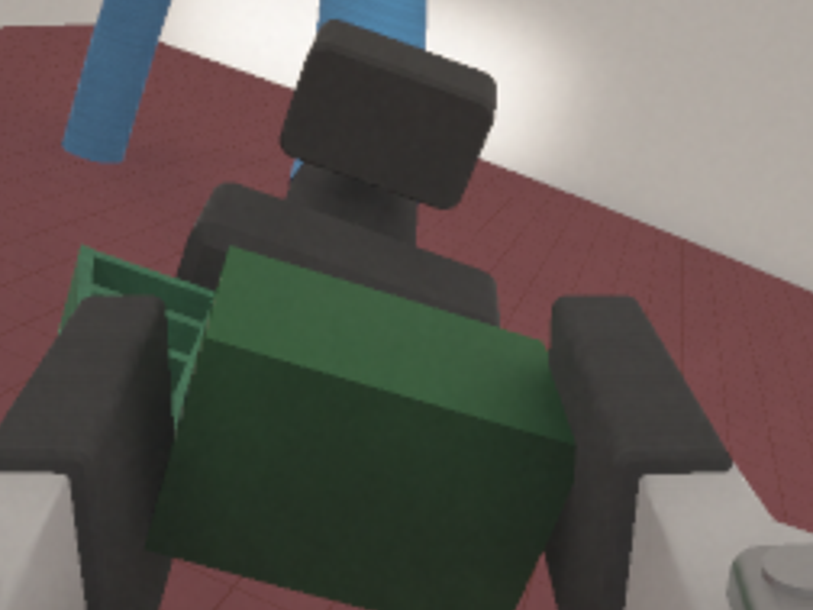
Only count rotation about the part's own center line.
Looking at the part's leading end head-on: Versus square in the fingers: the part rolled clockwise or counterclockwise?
counterclockwise
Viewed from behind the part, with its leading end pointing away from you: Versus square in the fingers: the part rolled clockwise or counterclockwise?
clockwise
